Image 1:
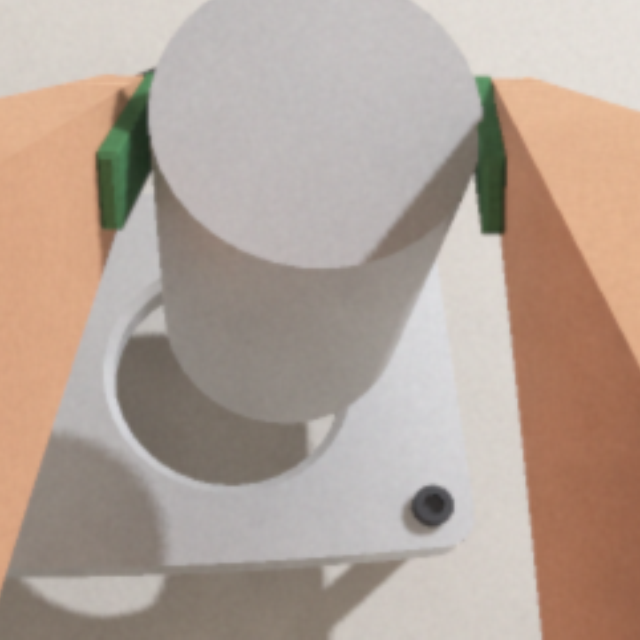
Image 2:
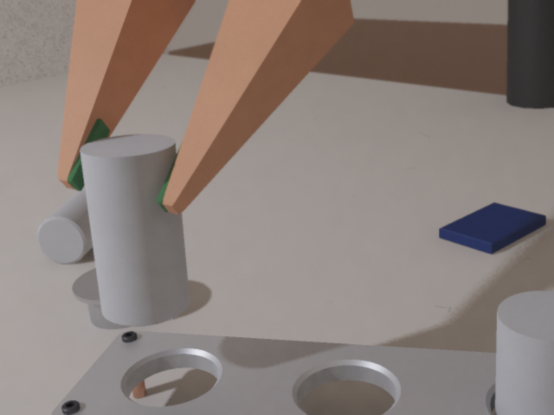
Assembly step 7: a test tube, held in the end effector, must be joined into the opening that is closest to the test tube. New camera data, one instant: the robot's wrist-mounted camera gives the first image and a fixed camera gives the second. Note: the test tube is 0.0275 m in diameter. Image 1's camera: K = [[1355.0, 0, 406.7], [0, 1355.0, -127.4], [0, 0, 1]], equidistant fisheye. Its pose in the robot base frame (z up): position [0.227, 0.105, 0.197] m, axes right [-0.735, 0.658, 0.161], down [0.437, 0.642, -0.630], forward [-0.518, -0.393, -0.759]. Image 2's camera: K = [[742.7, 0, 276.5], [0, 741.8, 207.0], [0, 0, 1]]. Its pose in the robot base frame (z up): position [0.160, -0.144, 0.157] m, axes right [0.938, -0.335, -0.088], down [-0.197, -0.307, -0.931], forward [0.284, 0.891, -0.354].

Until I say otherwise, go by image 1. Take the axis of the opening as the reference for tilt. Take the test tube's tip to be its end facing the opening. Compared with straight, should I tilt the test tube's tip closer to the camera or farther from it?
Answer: Closer to the camera.
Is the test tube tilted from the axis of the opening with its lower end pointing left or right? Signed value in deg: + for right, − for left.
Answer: +1
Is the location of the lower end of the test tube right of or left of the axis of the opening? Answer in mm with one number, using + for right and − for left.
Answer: +5.1
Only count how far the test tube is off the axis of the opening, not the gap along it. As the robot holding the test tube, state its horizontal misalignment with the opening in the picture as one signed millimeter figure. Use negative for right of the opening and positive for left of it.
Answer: -5.1 mm
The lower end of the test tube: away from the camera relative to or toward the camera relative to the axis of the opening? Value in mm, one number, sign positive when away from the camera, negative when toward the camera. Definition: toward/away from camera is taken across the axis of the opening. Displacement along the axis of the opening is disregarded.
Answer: +0.8
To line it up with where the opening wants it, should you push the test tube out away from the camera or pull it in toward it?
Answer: Pull in
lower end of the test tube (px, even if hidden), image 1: (282, 312)
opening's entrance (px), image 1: (228, 373)
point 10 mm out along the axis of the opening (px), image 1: (231, 349)
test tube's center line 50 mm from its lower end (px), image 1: (314, 126)
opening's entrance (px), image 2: (171, 375)
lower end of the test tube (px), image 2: (146, 307)
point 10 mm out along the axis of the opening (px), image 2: (167, 349)
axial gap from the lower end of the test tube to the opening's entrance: 24.4 mm
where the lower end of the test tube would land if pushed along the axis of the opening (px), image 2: (157, 373)
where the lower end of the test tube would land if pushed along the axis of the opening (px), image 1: (267, 375)
